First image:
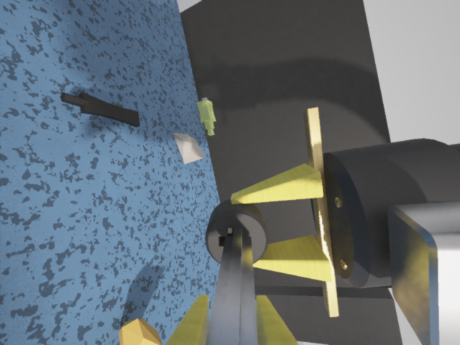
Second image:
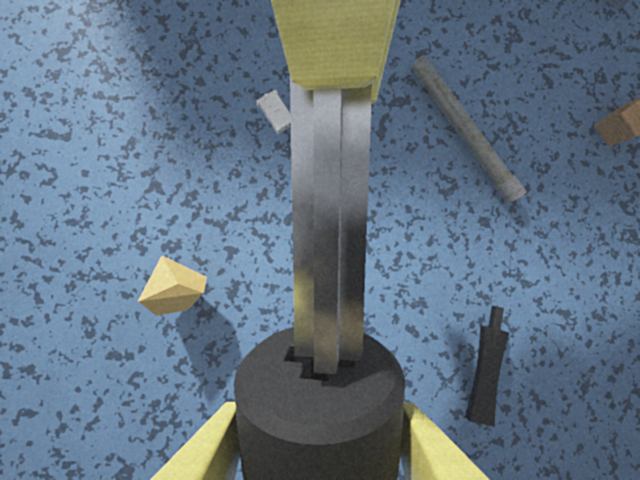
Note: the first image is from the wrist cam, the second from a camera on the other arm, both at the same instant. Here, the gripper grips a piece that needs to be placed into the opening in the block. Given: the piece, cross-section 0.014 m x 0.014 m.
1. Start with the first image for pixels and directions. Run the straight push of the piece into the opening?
Not yet. Swing the piece's tail end 3° to the right, pivoting on its tip. Shift the piece 3.2 mm to the left and 2.3 mm away from the viewer. Then guide it straight in.

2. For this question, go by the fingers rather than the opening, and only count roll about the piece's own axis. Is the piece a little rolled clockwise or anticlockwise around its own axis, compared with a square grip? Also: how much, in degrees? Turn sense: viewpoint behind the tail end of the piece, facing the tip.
2° anticlockwise
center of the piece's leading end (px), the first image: [238, 239]
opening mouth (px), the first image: [232, 241]
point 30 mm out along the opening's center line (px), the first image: [232, 275]
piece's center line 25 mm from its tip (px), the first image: [236, 266]
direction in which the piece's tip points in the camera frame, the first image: [0.07, -0.17, 0.98]
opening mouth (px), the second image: [320, 355]
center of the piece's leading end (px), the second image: [329, 355]
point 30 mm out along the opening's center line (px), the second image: [319, 225]
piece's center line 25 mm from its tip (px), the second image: [330, 240]
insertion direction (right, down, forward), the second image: [0.01, 0.97, 0.25]
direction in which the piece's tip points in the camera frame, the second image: [0.00, 0.98, 0.20]
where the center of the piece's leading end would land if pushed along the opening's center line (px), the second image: [329, 365]
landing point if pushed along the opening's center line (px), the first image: [238, 237]

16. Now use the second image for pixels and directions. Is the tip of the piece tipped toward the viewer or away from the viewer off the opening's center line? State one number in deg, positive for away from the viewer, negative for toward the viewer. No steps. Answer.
-3

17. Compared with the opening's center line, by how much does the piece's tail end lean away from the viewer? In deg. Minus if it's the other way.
3

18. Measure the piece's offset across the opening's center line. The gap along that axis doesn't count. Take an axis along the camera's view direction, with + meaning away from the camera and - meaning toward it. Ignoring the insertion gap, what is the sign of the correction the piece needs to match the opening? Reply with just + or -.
+

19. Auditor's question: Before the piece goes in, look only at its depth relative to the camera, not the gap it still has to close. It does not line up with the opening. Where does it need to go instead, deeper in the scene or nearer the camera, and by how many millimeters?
Deeper in the scene, 3.5 mm
